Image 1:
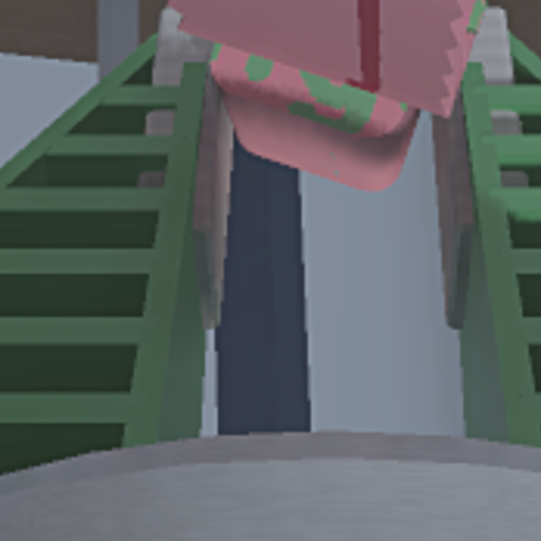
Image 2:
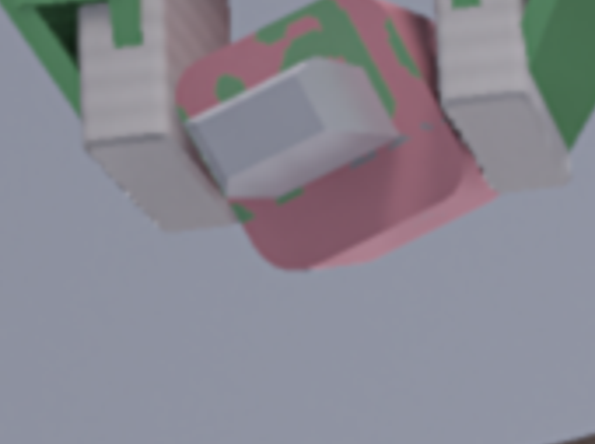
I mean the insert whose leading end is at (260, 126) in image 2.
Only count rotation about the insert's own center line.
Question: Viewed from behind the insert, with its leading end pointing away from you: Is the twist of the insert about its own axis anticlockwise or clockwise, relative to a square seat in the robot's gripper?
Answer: Clockwise
